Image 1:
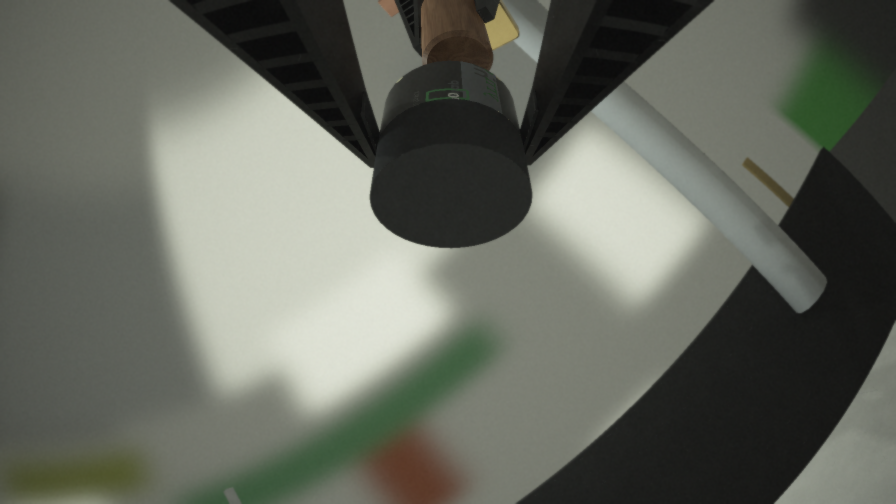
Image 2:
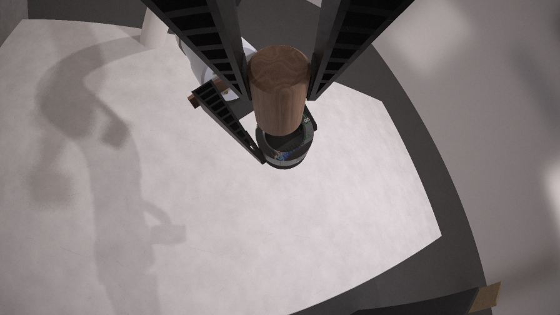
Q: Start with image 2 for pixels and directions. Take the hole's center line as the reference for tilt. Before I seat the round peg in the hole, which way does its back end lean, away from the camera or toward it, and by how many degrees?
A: Away from the camera, by 5 degrees.
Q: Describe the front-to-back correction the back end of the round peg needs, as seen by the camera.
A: Leaning toward the camera
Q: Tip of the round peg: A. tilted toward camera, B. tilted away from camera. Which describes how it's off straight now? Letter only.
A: A
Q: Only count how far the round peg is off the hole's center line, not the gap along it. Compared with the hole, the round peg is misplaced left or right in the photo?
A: Left
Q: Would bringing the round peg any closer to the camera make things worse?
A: Yes
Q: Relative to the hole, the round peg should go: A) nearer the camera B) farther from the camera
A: B
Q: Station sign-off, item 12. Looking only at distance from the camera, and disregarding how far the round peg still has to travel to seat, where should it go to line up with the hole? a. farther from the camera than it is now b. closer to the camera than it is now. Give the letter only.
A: a
